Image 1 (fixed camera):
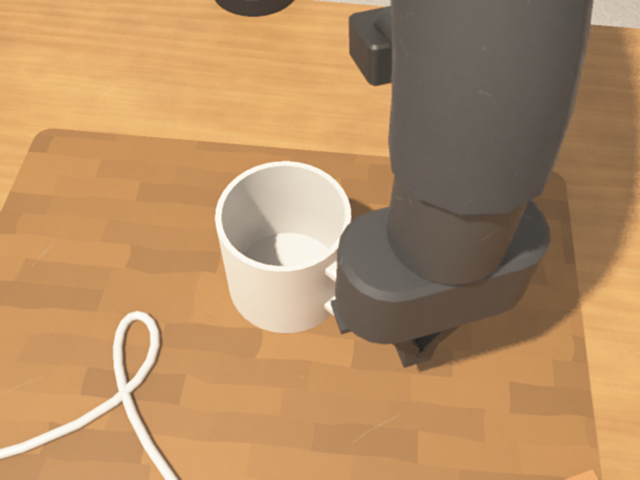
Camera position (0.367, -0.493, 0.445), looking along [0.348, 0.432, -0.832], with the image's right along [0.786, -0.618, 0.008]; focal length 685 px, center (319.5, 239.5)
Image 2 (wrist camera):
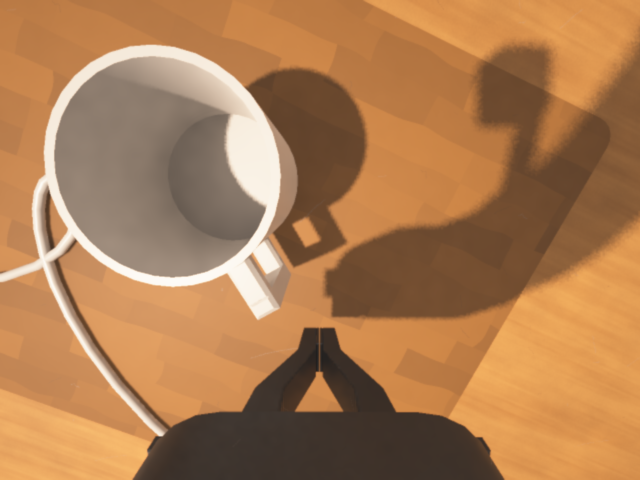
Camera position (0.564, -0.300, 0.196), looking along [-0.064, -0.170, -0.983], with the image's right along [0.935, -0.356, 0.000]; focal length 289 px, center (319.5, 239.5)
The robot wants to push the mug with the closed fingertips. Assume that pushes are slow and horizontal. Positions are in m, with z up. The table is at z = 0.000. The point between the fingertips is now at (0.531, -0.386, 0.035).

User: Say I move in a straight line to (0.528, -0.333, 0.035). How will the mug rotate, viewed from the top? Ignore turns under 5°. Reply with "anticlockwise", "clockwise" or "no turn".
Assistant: no turn
